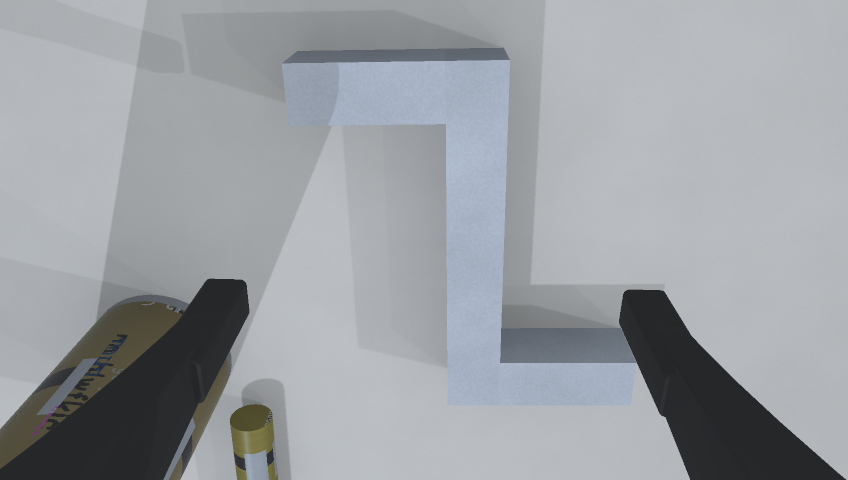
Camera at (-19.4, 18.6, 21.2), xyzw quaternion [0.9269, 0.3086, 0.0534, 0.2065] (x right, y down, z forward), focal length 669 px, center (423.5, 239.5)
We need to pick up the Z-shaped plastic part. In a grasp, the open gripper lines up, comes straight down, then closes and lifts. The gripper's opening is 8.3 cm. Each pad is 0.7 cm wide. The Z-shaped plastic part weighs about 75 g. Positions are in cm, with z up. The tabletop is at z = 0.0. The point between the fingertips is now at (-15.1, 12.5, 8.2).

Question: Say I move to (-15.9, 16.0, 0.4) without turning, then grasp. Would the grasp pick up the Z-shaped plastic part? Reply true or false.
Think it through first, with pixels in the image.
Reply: Open fingertips: (350, 79) and (618, 84)
Their height above the table: 0.4 cm
Way in: a finger hits the Z-shaped plastic part at (315, 106).
Answer: false

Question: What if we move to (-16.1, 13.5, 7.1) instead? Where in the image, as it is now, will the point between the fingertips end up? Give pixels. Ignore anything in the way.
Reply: (427, 224)

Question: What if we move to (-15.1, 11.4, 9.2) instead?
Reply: (400, 361)
